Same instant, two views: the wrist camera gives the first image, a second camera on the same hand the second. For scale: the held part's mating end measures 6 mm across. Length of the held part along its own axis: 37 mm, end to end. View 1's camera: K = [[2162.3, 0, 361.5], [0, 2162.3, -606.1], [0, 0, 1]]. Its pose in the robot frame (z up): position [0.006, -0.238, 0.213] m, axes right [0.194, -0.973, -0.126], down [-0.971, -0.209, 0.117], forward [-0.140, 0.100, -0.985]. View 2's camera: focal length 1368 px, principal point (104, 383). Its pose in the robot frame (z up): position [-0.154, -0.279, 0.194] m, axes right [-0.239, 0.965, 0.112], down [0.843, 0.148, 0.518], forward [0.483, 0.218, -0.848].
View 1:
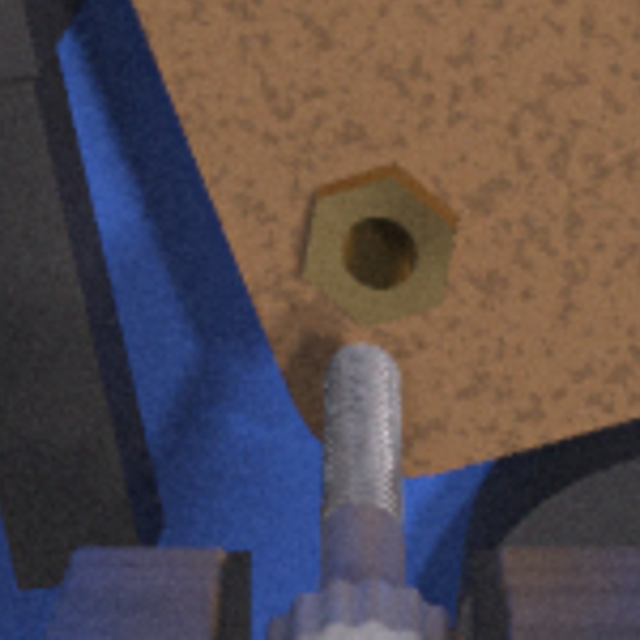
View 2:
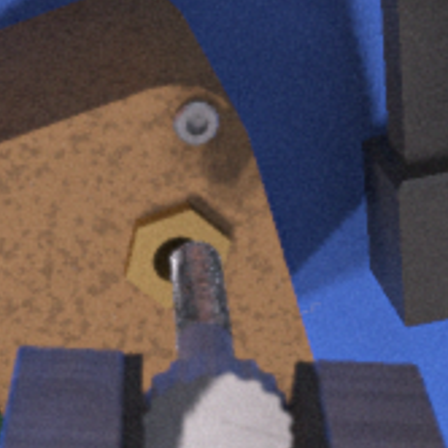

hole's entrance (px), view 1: (379, 253)
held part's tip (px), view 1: (362, 376)
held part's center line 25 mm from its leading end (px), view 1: (362, 592)
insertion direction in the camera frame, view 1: [0.13, -0.12, 0.99]
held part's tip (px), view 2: (196, 263)
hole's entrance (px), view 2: (178, 260)
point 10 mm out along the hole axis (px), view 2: (192, 298)
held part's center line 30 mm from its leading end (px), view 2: (210, 399)
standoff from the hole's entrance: 10 mm
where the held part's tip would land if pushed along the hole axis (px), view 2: (182, 225)
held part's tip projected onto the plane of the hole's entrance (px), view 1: (377, 306)
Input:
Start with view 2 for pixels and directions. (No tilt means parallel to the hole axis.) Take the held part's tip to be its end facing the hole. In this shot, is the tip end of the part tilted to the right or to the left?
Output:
It's tilted to the right.
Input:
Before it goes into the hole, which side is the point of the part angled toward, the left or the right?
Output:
It's angled toward the right.
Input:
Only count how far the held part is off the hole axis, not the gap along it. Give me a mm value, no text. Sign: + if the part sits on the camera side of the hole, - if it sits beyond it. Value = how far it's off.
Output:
4
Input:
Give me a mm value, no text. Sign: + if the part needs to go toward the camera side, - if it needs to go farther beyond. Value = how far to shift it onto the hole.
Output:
-4
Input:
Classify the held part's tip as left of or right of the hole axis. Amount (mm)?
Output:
right, 2 mm
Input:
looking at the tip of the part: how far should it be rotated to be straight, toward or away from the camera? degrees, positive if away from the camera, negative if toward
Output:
-3°
